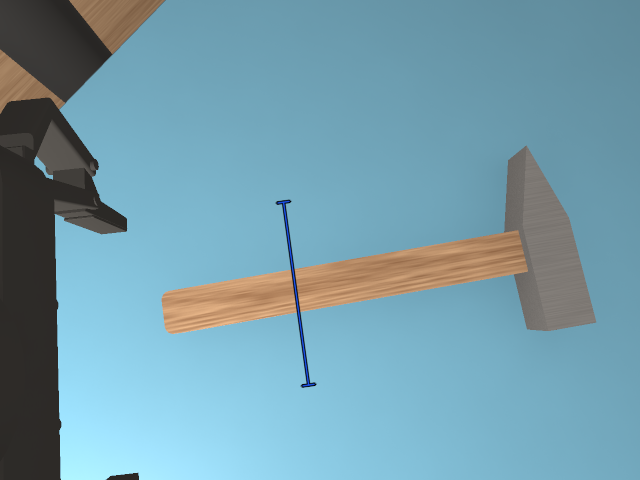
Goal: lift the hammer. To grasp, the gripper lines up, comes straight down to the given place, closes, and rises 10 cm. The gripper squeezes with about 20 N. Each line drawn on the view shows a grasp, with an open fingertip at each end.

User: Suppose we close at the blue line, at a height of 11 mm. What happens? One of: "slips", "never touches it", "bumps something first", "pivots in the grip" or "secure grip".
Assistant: pivots in the grip
